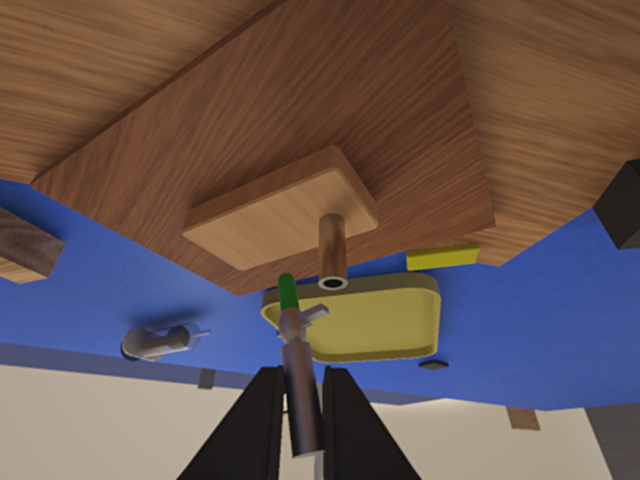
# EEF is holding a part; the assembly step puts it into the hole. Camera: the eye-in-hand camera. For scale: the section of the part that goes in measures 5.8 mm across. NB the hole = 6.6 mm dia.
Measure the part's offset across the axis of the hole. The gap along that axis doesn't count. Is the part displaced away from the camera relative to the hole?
No
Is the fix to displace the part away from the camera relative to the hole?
Yes
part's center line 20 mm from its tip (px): (293, 334)
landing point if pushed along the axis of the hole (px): (285, 274)
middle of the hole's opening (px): (333, 283)
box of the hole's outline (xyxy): [323, 279, 342, 287]
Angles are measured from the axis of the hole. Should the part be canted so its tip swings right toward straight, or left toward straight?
Right
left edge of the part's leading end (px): (279, 277)
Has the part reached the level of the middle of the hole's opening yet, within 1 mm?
yes
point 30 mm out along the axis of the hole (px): (334, 375)
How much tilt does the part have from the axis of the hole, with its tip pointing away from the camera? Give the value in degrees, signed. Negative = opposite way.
5
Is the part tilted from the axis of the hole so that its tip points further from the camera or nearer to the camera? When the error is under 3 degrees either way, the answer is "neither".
further
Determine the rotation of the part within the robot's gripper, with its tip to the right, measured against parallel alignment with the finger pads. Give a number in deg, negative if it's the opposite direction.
-10
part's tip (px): (285, 276)
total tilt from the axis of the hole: 11 degrees
